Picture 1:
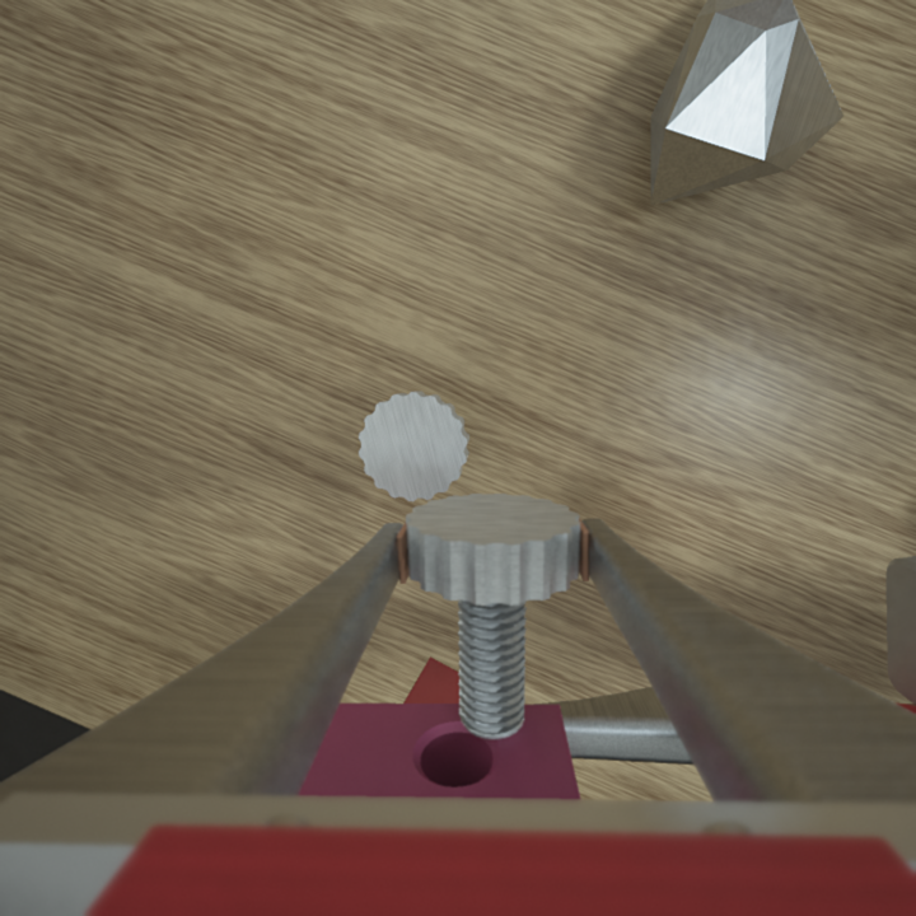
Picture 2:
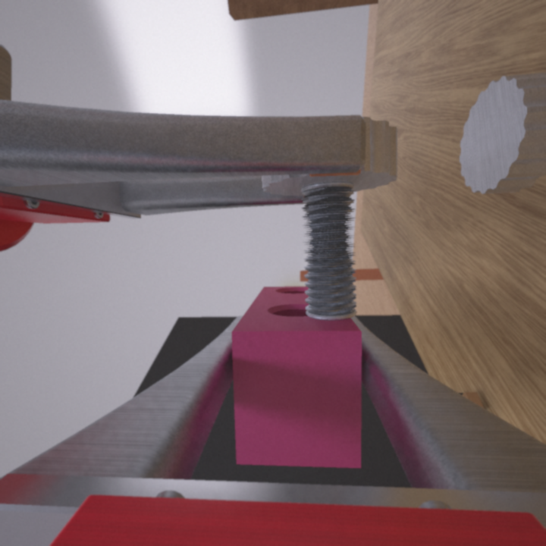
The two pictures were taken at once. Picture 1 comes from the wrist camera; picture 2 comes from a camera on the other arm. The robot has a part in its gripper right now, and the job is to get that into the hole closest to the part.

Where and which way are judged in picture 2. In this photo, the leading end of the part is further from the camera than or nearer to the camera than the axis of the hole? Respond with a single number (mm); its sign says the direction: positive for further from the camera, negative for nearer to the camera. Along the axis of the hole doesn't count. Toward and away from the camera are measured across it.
-9.1

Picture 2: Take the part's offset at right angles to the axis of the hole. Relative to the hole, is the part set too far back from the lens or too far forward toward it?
Too far forward toward the lens, 9.1 mm.
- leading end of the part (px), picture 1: (491, 716)
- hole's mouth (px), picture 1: (456, 751)
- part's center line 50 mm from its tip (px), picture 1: (492, 560)
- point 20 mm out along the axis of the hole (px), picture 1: (453, 685)
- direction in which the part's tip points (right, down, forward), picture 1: [0.01, 0.98, 0.18]
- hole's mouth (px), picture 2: (295, 309)
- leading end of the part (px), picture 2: (331, 313)
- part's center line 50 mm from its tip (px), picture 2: (327, 181)
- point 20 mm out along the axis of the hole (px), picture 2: (294, 262)
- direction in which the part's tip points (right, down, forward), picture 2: [0.05, 0.99, 0.12]
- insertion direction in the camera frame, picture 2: [0.02, 1.00, 0.10]
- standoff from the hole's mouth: 0.5 mm
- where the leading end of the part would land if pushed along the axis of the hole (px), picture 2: (331, 315)
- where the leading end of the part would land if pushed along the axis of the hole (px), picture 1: (491, 718)

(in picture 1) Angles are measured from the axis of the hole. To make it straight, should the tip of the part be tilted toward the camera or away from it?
The tip should be tilted 2° toward the camera.
